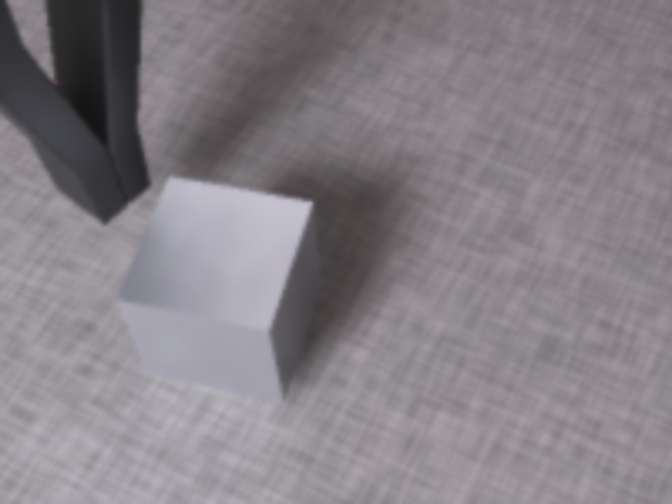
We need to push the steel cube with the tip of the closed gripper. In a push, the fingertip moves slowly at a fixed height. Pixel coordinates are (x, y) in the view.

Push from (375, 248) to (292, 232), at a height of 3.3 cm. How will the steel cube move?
It slides, and turns counterclockwise by about 25° (seen from above).
